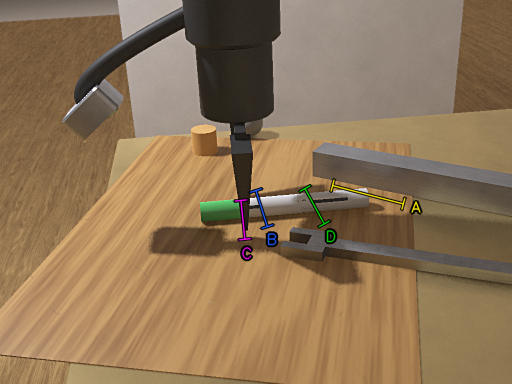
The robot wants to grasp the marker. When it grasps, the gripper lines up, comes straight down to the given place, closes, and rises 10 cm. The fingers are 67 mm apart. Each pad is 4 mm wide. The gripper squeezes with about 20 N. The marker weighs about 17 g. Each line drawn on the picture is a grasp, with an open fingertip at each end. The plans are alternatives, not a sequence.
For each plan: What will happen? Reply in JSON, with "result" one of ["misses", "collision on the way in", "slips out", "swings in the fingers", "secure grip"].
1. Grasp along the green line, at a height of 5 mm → {"result": "secure grip"}
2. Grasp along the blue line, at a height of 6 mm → {"result": "secure grip"}
